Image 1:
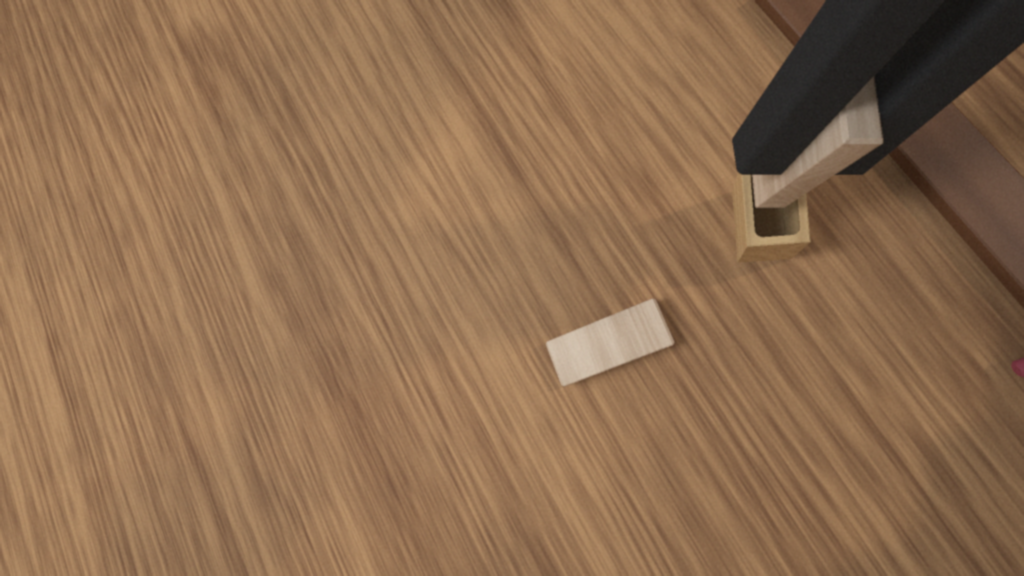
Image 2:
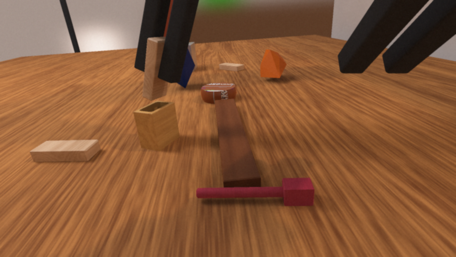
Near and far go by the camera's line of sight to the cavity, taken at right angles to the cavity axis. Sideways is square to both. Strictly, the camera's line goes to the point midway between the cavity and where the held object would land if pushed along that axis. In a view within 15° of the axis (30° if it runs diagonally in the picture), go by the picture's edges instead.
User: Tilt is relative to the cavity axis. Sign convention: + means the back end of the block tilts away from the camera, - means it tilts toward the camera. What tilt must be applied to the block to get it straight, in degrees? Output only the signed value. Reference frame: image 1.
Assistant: -11.7
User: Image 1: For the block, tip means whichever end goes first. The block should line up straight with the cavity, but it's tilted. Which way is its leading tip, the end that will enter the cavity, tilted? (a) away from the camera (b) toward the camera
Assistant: b
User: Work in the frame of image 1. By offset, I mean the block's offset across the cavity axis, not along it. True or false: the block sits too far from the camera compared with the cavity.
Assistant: True
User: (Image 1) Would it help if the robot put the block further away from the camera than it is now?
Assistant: No
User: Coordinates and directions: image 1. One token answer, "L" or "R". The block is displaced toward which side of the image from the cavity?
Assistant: L
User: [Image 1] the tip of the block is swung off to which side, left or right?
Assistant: left
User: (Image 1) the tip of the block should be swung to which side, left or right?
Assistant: right
